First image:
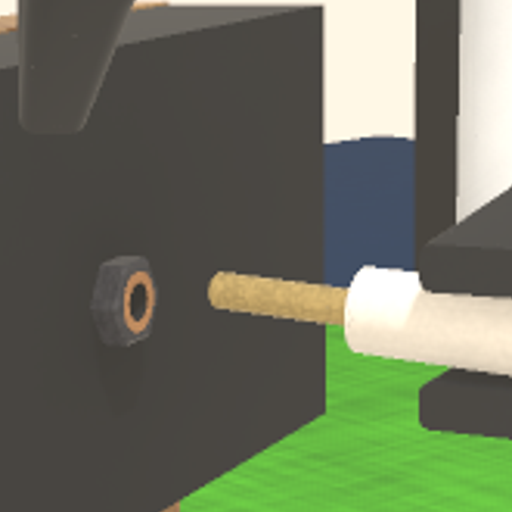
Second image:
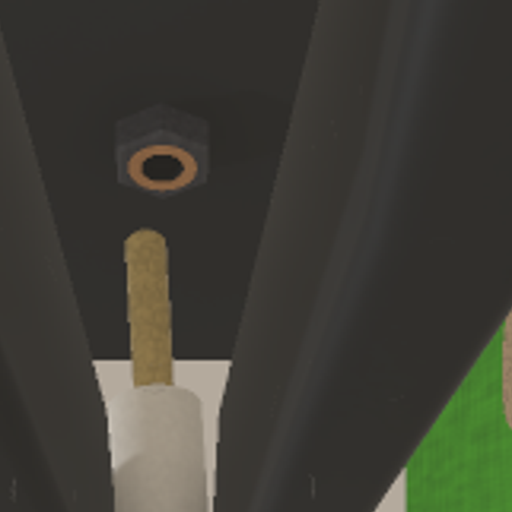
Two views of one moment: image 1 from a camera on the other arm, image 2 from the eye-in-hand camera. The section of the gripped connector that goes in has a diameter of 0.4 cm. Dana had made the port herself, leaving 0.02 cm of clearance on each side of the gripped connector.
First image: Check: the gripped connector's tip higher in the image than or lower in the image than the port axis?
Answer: Higher
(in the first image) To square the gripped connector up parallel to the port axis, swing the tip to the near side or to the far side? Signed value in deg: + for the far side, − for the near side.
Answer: -1
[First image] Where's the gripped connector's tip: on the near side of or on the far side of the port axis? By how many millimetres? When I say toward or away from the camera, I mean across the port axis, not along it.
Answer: 1 mm to the far side
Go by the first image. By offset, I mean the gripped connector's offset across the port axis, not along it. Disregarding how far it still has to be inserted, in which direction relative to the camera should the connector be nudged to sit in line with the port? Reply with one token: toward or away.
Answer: toward
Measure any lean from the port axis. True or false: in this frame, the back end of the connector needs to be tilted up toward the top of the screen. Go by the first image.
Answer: True
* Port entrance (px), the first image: x=138, y=301
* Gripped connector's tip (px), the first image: x=213, y=289
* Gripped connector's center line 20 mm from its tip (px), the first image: x=380, y=312
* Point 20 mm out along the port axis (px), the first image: x=300, y=316
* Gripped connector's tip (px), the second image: x=145, y=237
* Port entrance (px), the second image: x=162, y=168
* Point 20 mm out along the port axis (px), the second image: x=164, y=348
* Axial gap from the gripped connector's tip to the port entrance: 9 mm
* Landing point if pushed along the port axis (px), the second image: x=144, y=158
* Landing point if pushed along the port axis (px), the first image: x=144, y=283
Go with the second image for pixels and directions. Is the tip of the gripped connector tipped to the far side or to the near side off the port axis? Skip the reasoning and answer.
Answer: Near side
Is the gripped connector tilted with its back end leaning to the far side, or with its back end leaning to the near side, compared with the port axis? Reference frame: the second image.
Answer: Far side
